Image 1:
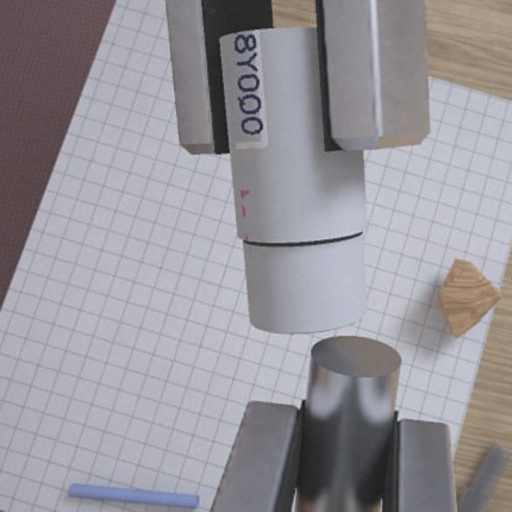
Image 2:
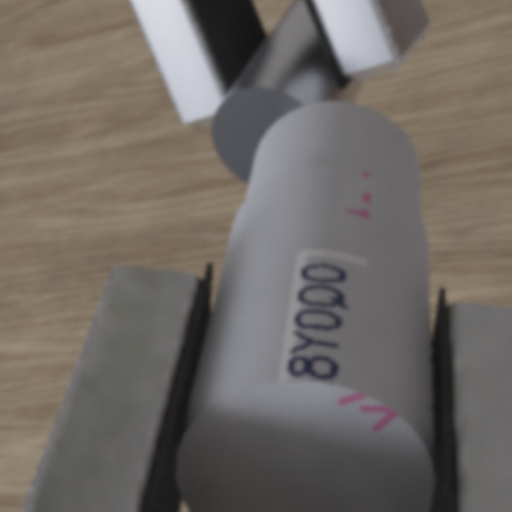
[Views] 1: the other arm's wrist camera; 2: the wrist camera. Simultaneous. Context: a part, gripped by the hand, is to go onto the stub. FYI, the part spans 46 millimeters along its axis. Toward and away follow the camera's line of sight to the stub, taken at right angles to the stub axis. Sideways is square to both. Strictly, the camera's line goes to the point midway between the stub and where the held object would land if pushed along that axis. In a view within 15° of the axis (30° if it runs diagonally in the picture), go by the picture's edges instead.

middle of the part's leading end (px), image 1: (309, 315)
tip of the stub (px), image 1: (356, 355)
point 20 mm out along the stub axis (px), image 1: (370, 239)
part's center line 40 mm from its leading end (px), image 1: (292, 77)
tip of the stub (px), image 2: (268, 140)
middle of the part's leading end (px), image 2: (337, 172)
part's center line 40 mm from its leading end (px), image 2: (310, 424)
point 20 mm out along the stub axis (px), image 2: (212, 234)
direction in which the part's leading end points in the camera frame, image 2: [0.05, -0.42, 0.91]
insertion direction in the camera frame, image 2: [0.25, -0.40, 0.88]
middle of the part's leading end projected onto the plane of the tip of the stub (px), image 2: (345, 154)
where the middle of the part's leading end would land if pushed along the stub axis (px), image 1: (306, 337)
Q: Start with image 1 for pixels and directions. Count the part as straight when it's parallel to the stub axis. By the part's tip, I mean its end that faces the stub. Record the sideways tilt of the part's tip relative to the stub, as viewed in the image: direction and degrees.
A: Right, 10°
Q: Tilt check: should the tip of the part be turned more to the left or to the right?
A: left
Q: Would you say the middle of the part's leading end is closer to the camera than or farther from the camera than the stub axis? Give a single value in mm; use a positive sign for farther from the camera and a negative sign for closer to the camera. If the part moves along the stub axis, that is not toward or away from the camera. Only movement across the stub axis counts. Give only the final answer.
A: +5.1
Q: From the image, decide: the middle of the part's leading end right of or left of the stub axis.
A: left
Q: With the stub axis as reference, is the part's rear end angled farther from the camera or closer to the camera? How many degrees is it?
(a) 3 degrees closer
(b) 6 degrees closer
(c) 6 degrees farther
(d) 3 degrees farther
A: c
